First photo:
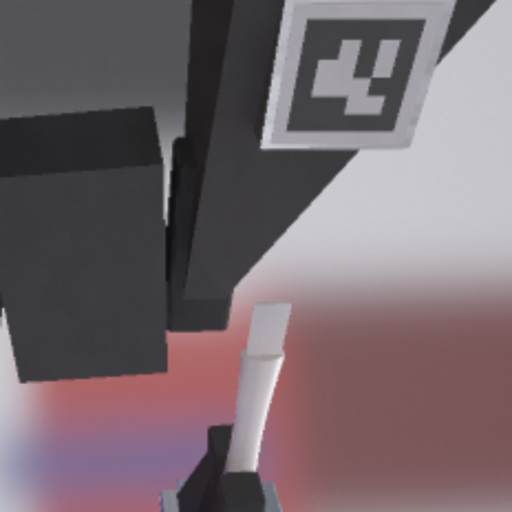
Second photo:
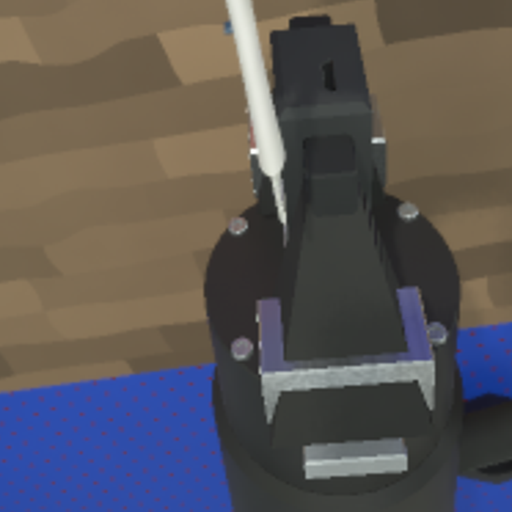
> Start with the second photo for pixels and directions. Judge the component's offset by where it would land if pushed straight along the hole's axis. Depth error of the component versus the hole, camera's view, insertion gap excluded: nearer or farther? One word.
nearer
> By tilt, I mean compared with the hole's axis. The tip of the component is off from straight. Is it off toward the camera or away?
toward
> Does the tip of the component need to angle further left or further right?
Further left
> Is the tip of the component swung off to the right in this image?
Yes.
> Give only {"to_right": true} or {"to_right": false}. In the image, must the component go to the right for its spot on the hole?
{"to_right": true}
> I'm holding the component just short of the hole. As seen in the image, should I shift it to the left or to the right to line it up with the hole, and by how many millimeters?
To the right, 9.4 mm
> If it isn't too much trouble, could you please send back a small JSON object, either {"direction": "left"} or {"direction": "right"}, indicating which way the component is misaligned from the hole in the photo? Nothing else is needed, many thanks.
{"direction": "left"}
